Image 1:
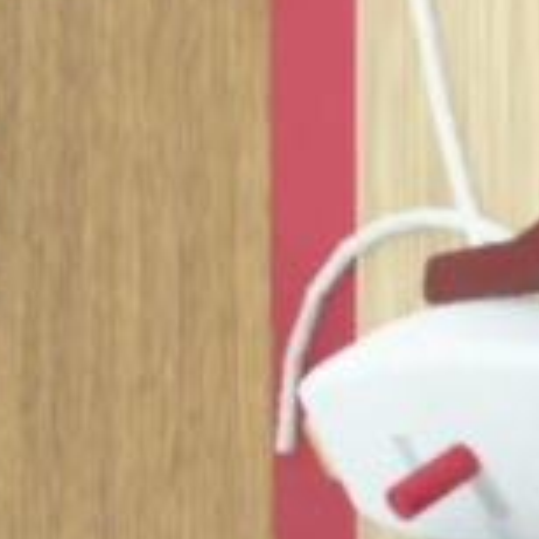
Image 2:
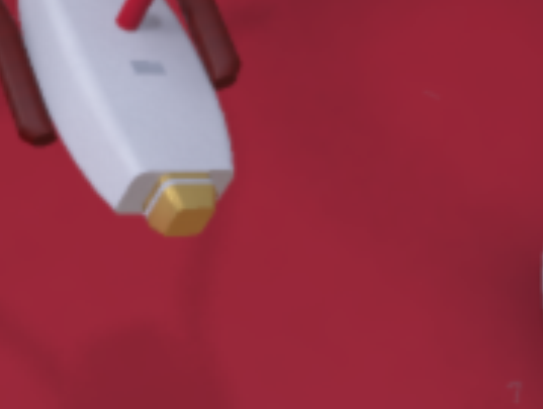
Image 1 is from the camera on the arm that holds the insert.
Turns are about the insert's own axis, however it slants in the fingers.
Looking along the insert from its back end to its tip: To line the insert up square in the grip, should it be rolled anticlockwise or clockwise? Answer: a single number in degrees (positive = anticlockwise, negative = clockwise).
-31
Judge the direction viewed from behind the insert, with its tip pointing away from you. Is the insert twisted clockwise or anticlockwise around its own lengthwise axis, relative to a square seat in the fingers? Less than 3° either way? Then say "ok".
anticlockwise
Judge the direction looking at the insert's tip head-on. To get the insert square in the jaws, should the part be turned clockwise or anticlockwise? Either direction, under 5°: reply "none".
anticlockwise
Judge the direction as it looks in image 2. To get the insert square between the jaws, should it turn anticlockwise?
yes
